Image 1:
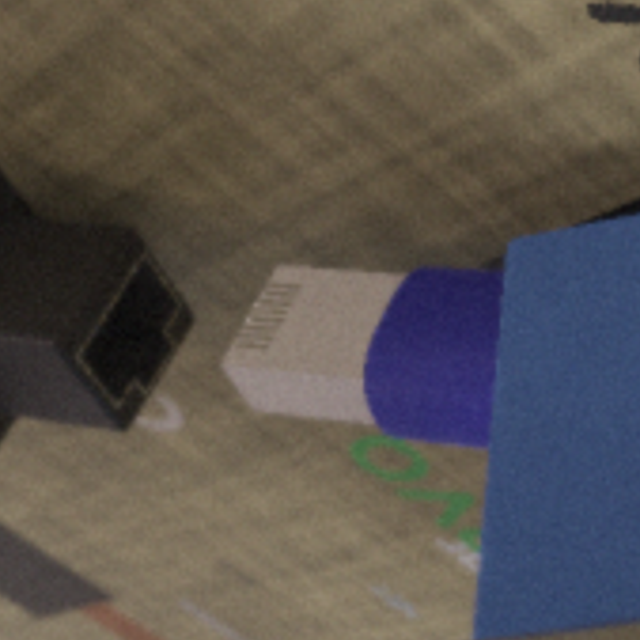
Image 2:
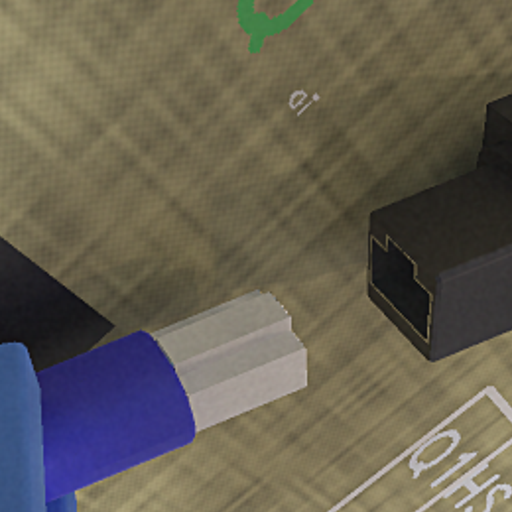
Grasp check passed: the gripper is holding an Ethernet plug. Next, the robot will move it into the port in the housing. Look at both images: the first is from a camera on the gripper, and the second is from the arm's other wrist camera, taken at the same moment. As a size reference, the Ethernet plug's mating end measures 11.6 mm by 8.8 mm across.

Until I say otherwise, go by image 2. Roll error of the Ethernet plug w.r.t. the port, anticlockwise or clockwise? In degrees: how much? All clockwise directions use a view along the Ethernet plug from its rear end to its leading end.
0.0°
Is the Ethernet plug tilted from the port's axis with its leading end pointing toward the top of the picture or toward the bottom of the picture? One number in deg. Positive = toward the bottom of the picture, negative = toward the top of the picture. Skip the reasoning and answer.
-0.3
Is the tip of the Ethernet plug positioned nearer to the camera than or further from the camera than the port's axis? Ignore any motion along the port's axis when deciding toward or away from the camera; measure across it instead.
Further
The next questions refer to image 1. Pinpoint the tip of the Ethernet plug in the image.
[263, 337]
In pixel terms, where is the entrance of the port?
[130, 330]
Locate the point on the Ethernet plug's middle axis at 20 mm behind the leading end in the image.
[457, 355]
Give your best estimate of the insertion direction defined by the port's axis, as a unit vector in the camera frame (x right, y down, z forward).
[-0.93, -0.09, 0.37]
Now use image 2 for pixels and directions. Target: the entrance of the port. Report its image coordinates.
[399, 288]
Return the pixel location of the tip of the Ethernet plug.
[283, 336]
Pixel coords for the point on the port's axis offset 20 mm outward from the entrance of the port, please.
[247, 350]
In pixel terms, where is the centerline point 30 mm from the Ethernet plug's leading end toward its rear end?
[53, 431]
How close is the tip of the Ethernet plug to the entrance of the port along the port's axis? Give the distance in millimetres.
15.0 mm
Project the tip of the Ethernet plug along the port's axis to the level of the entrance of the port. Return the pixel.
[397, 290]
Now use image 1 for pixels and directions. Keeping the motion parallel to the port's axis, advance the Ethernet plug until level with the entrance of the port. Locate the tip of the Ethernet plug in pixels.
[129, 322]
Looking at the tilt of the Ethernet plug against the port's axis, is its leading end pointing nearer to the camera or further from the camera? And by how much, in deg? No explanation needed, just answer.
Further, 0.4°
